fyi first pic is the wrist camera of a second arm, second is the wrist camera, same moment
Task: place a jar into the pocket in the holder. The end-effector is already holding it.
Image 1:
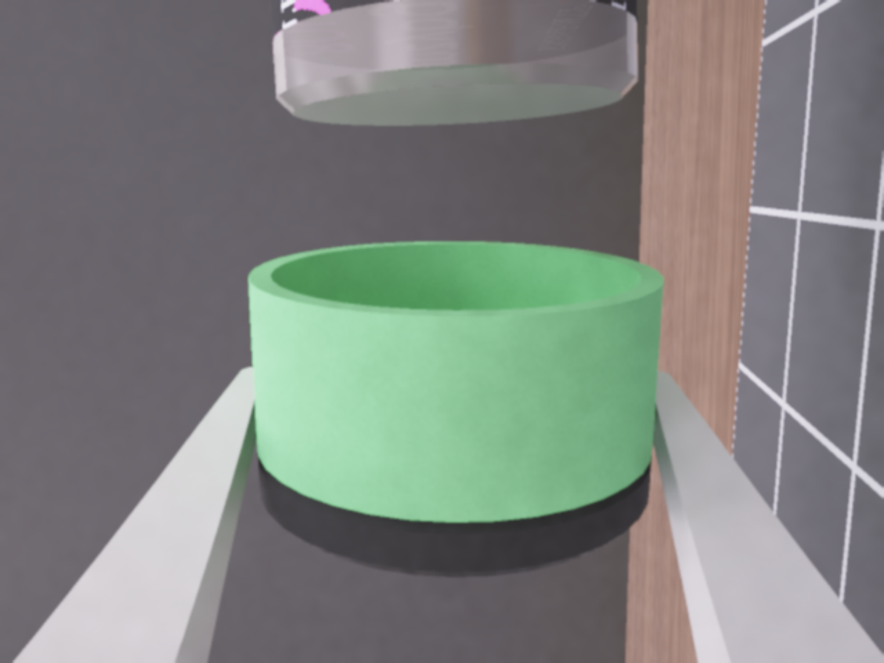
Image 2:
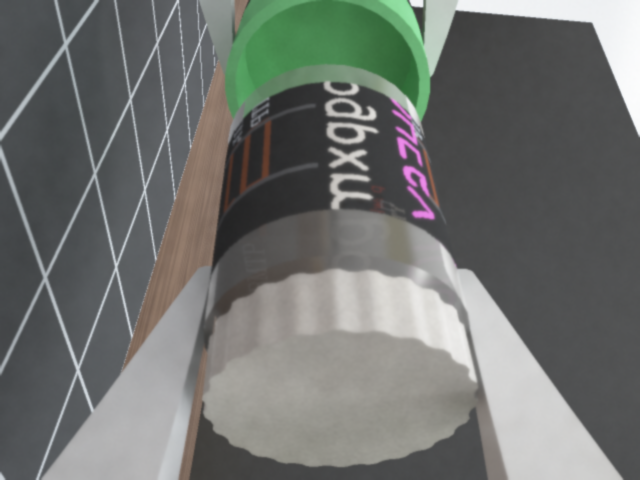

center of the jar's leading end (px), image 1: [456, 108]
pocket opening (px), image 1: [455, 270]
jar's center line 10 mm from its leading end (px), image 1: [453, 37]
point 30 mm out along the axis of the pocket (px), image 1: [456, 57]
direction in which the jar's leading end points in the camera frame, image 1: [0.05, 0.99, 0.13]
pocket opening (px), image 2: [326, 92]
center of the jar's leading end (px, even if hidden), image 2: [325, 146]
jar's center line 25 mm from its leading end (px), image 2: [329, 211]
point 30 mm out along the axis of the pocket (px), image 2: [325, 147]
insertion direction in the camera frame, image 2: [0.03, -0.64, 0.77]
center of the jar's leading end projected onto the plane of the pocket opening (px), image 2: [326, 104]
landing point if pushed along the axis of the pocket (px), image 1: [455, 265]

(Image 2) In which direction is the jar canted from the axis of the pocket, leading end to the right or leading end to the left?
left

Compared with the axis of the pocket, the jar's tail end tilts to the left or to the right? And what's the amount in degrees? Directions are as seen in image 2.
3° right

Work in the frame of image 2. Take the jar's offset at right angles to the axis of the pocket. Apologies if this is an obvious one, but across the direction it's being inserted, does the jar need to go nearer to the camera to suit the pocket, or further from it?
nearer

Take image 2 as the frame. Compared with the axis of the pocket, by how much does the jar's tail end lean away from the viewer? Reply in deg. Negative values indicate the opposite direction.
+6

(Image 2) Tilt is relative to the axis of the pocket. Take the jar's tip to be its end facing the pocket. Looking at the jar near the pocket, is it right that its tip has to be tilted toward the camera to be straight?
No

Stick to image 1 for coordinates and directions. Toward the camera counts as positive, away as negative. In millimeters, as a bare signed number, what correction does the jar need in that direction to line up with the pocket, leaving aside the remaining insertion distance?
4
